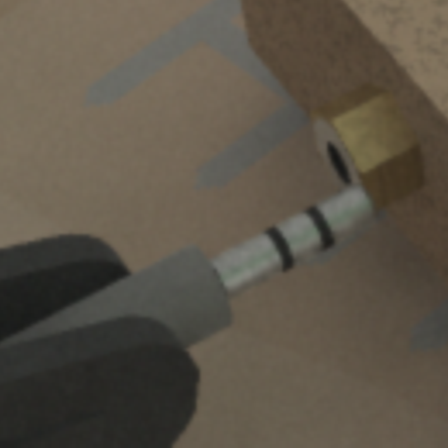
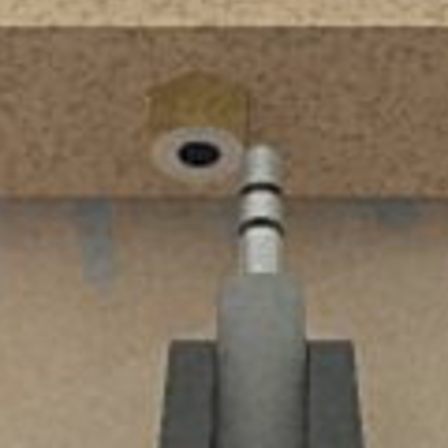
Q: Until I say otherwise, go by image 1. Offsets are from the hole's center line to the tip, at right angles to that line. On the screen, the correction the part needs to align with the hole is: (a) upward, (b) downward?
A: (a) upward
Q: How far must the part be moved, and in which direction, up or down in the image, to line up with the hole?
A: 4 mm up
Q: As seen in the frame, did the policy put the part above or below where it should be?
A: Below
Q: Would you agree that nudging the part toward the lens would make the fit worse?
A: Yes
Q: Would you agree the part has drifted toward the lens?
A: Yes
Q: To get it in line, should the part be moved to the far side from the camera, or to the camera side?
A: To the far side from the camera, 4 mm.
